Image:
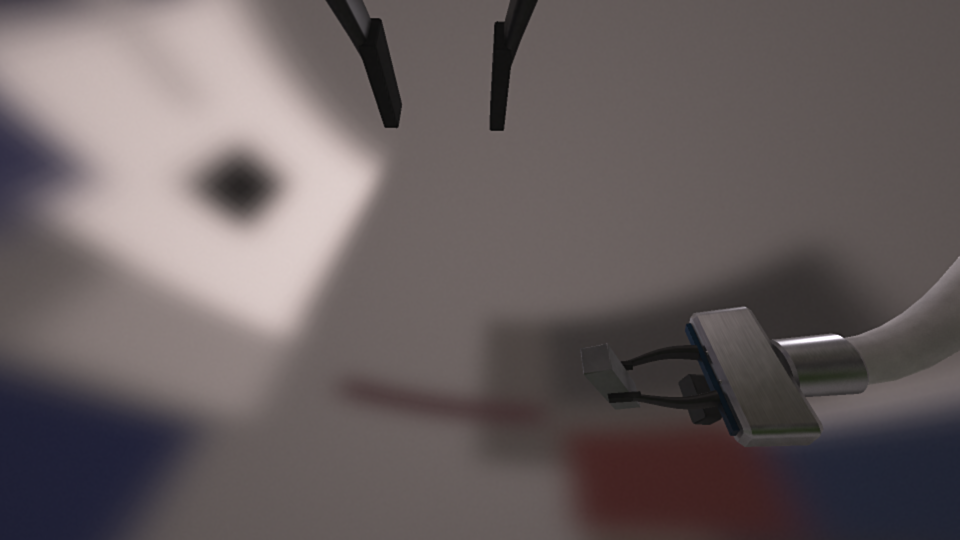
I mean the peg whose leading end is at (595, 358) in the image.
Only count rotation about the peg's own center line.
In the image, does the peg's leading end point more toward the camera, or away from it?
Toward
